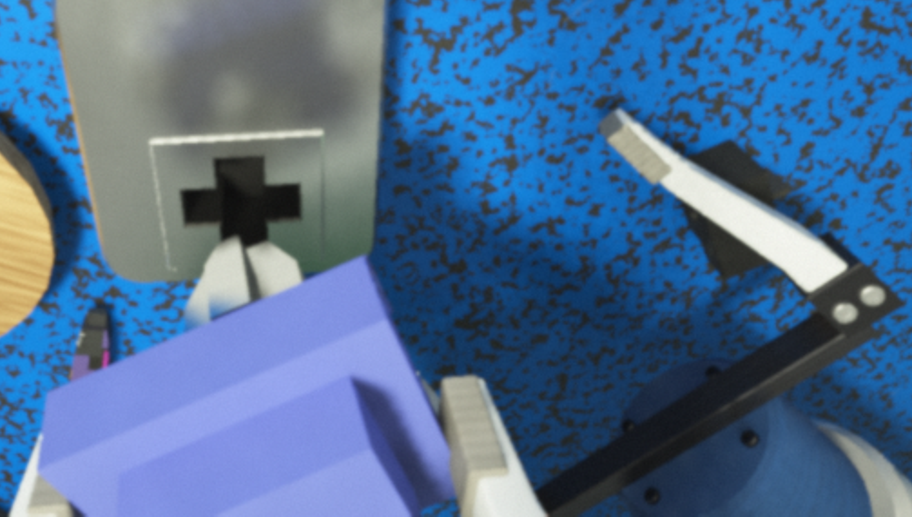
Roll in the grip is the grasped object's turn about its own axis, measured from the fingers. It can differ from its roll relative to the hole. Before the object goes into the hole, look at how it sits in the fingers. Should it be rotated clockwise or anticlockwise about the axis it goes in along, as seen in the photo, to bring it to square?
It should be rotated clockwise.
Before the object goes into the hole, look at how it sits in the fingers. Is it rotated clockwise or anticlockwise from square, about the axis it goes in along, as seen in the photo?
It's rotated anticlockwise from square.
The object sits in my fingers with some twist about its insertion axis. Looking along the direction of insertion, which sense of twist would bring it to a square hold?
Clockwise
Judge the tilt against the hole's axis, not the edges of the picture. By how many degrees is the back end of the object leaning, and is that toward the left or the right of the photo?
7°, toward the right.
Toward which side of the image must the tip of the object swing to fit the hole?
Right
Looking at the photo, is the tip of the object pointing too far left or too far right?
It's pointing too far left.
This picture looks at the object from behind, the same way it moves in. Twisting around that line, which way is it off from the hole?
Counterclockwise.
